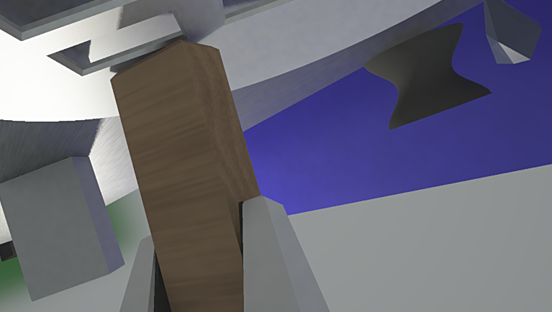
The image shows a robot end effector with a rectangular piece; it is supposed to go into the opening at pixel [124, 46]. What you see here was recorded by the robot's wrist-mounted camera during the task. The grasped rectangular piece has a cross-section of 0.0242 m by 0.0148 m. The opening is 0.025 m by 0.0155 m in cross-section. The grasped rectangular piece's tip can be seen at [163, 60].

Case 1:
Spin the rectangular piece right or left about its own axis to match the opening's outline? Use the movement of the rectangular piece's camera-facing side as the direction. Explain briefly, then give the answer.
Across its tip, its midline runs from [133, 75] to [196, 43]
Matched to the opening, that would run from [121, 71] to [205, 48]
So it's rolled about 31° left
Answer: right
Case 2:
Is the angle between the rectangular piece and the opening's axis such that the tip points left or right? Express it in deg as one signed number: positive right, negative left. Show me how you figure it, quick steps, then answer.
Tip at [163, 60]
50 mm back along its center line: [217, 254]
If it were straight, that would be at [230, 249]
The difference has a component of 14.3 px left
At about 4.16 px/mm, that's 14.3 / 4.16 = 3.4 mm
Its back end leans asin(3.4 / 50) = 4° that way, so its tip points right
Answer: 4
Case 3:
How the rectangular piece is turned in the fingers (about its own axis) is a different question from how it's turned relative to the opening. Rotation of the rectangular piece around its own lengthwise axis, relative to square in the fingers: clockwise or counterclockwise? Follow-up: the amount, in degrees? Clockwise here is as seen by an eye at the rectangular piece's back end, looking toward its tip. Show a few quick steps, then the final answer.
Across its tip, its midline runs from [133, 75] to [196, 43]
Square in the fingers, that would run from [133, 75] to [196, 43]
So it's rolled about 0°
Answer: 0°
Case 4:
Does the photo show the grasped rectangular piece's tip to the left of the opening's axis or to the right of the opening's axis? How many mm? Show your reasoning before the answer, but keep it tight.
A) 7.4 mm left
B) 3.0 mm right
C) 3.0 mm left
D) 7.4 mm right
Tip at [163, 60], opening at [124, 46]
Gap along the axis ≈ 1.0 mm
Pushed straight in, it lands at [162, 56]
Its miss has a component of 31.8 px right
Scale that way ≈ 4.32 px/mm
Offset = 31.8 / 4.32 = 7.4 mm
Answer: D
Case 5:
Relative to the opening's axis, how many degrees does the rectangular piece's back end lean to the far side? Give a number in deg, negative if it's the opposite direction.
1
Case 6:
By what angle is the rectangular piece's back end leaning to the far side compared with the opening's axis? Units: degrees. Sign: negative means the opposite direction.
1
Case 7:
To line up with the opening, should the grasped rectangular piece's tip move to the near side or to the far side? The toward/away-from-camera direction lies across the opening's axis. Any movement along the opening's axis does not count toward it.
near side
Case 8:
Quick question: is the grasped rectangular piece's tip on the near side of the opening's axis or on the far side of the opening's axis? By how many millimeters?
13.4 mm to the far side
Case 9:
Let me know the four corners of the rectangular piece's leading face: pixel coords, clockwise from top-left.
[115, 73], [179, 39], [211, 46], [150, 76]
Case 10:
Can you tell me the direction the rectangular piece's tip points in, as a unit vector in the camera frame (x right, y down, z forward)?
[-0.28, -0.96, 0.07]
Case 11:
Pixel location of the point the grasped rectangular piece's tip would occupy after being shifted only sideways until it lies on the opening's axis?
[126, 50]
